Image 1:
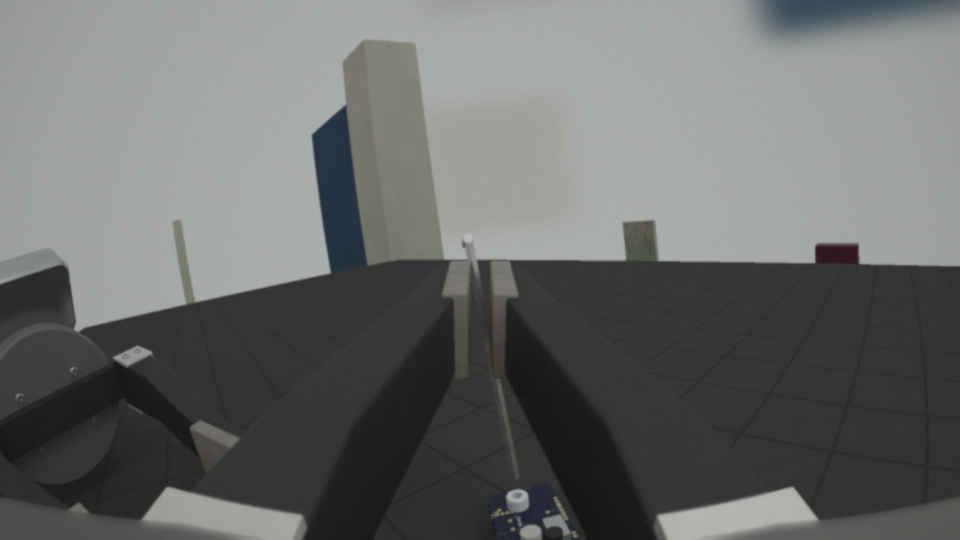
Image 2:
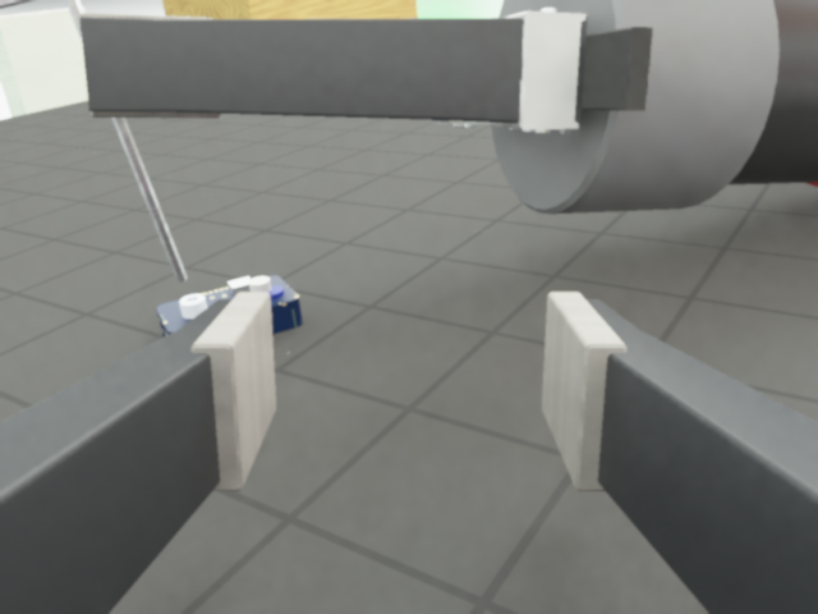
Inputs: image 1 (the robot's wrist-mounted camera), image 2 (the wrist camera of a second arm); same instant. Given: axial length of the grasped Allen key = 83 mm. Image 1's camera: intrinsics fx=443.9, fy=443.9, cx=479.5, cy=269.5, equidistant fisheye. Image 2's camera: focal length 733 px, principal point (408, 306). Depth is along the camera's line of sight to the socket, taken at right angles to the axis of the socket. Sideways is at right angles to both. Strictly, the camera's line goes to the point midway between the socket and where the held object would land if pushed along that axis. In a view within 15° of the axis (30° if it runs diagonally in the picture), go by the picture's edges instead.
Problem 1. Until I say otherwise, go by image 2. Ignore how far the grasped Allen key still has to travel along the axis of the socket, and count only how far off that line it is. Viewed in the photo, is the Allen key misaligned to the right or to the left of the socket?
Left

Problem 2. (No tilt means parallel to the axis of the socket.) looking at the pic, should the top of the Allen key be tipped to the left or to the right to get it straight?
right

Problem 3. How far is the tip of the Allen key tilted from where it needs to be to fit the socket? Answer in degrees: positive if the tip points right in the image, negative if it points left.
+7.3°

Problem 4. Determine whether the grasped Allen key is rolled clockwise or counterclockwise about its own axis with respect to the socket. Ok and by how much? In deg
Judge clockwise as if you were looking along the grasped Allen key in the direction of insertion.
Unclear from this view: somewhere between 20.0° clockwise and 8.0° counterclockwise. A closer look or another angle would help.

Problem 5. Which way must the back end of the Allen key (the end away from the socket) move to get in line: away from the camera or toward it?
Away from the camera

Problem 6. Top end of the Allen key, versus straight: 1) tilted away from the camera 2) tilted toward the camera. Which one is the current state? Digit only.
2
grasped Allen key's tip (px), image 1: (515, 478)
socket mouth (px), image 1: (516, 495)
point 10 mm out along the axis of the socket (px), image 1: (513, 472)
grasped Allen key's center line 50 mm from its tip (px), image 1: (487, 337)
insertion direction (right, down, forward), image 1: [0.14, 0.98, 0.13]
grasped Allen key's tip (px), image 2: (182, 279)
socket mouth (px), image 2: (191, 299)
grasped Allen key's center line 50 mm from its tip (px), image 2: (117, 114)
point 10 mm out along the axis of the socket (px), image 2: (184, 268)
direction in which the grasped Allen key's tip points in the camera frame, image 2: [0.18, 0.84, 0.50]
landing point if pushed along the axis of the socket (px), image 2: (187, 299)
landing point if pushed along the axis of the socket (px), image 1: (517, 492)

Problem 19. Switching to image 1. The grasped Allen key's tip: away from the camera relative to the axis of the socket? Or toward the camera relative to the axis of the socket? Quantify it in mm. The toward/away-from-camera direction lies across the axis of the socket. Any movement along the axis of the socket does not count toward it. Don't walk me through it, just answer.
away, 1 mm

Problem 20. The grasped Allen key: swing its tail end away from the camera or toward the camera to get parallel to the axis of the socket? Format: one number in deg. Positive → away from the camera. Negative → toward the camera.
-7.2
